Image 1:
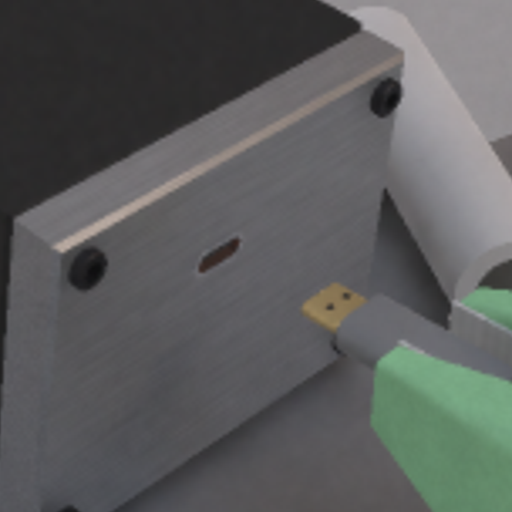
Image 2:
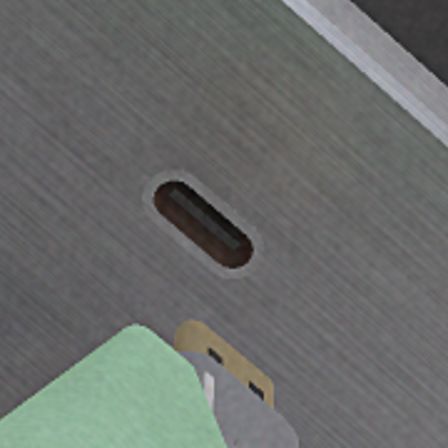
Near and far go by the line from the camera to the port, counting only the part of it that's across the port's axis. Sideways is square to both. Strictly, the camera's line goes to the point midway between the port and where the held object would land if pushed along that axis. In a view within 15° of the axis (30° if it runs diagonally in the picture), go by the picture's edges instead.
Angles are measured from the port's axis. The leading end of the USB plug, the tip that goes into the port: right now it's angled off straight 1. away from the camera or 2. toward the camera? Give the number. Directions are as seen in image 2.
1

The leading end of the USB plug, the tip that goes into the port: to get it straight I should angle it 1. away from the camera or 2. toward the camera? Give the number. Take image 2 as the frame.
2

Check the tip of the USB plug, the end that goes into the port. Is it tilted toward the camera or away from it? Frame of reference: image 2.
Away from it

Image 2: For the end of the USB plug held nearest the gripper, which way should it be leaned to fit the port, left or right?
left

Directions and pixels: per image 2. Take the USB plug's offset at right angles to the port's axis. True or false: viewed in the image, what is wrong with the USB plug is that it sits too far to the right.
True

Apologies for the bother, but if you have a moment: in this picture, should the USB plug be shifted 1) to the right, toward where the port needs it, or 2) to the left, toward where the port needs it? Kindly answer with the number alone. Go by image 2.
2

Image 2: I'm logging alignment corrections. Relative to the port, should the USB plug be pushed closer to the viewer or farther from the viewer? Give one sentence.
It should be pushed closer to the viewer.
